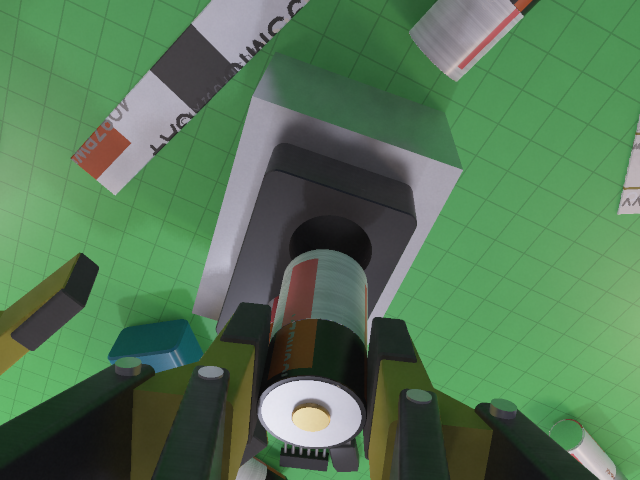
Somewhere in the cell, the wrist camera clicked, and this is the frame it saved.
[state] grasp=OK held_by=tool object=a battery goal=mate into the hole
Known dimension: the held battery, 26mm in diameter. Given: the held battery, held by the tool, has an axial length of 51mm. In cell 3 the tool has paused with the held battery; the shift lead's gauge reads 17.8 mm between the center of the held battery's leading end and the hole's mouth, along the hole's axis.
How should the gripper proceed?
It's lined up and straight, so slide it straight in.
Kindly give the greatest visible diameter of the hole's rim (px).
83 px
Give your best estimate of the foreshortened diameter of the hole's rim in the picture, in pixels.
68 px
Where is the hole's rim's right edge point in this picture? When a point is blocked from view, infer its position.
(371, 255)
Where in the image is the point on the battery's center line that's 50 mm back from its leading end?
(311, 415)
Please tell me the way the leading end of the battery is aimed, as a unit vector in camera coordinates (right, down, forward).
[0.08, -0.54, 0.84]
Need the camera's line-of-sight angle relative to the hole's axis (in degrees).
35°
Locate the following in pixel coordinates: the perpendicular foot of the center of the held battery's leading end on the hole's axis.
(326, 283)
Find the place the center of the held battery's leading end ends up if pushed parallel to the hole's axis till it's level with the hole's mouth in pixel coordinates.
(328, 250)
